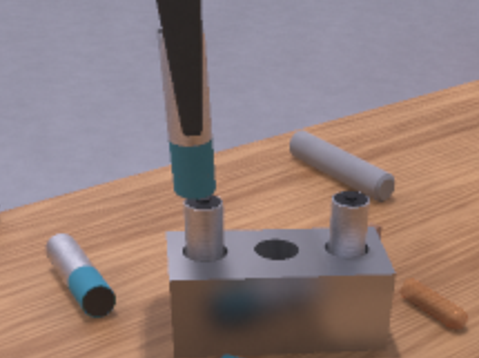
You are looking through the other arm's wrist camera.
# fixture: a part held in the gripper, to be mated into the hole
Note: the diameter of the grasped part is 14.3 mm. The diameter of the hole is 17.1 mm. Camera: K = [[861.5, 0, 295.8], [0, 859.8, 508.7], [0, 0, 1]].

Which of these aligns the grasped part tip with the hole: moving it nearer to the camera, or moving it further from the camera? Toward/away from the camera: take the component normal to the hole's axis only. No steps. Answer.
Further
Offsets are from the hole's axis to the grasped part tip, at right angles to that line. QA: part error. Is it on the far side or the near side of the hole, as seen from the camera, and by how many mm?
Near side, 17 mm
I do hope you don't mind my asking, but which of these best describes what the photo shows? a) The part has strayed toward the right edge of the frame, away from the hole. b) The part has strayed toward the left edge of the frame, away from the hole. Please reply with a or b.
b
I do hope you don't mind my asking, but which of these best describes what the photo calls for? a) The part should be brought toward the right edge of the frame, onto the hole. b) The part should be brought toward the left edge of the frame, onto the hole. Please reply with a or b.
a
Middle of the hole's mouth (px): (276, 249)
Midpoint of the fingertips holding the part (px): (192, 118)
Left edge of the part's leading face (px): (174, 190)
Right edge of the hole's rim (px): (299, 249)
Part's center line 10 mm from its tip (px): (192, 161)
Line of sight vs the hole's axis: 64°
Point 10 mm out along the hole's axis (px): (277, 224)
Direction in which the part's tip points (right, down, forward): [0.00, 0.69, 0.73]
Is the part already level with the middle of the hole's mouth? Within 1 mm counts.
No
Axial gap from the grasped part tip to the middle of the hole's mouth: 29 mm
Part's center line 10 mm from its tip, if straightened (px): (193, 160)
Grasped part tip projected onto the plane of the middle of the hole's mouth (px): (198, 269)
